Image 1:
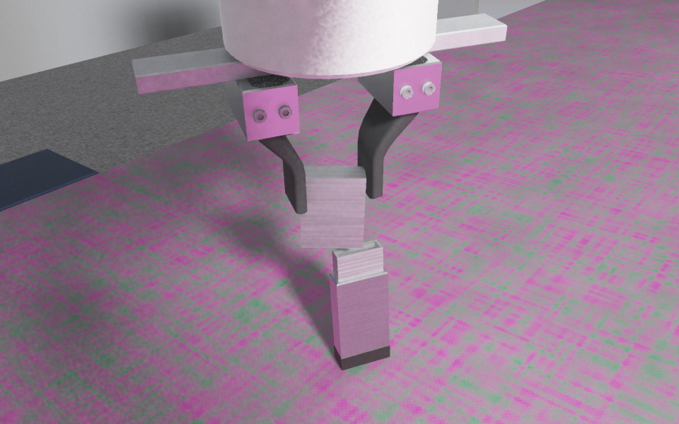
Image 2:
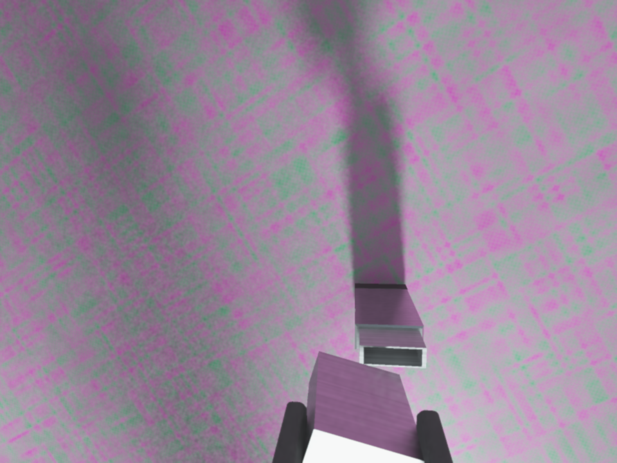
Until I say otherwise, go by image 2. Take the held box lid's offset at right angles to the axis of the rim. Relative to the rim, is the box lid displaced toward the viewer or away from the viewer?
Away from the viewer

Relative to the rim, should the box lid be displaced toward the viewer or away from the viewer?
Toward the viewer

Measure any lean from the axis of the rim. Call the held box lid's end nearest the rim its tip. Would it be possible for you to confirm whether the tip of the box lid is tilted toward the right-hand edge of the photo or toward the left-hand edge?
It is tilted toward the left-hand edge.

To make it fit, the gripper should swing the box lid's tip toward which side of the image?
Right

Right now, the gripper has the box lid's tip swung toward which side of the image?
Left

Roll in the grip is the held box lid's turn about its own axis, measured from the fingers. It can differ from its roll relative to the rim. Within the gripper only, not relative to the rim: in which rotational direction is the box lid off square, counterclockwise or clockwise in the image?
Clockwise

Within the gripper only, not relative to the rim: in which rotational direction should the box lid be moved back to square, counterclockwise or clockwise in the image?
Counterclockwise

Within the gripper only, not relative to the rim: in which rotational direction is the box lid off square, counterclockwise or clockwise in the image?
Clockwise

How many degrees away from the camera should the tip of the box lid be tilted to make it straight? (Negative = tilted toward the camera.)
2.5°

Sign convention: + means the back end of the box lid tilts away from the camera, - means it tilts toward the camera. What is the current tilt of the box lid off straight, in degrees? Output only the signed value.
+2.5

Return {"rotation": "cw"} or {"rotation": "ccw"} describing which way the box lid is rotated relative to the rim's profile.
{"rotation": "cw"}

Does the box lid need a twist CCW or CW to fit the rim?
It needs a 17.2° twist CCW.

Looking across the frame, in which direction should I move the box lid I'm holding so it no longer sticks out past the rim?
To the right.
